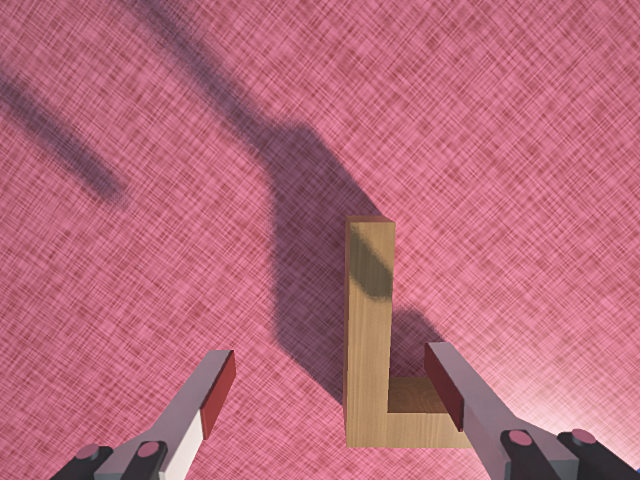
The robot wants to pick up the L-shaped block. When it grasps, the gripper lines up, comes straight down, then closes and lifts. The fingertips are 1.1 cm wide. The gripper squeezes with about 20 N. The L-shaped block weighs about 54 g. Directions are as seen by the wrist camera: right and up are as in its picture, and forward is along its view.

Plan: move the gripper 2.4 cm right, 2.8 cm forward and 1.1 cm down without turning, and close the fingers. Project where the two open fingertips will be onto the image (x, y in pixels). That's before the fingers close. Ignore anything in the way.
(299, 363) and (454, 358)

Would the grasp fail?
No

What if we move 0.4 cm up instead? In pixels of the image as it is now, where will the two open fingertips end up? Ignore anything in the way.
(235, 351) and (424, 345)

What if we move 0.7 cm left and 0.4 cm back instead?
(214, 365) and (408, 359)

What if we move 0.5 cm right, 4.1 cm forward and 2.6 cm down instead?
(264, 380) and (407, 376)

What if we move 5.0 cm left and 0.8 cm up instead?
(114, 343) and (302, 336)

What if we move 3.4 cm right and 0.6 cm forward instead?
(319, 356) and (499, 350)

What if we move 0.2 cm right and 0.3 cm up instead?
(240, 355) and (429, 348)
